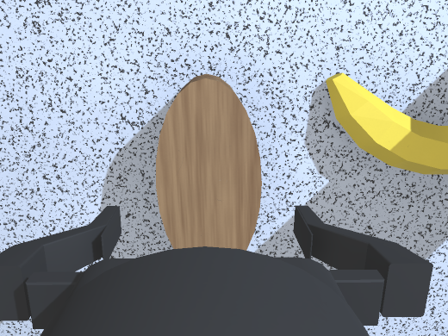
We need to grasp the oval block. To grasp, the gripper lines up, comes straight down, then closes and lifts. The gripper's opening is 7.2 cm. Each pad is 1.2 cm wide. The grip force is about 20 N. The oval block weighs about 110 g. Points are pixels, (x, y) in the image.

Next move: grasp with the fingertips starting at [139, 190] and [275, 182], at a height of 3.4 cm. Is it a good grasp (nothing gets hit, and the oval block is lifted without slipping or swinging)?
Yes
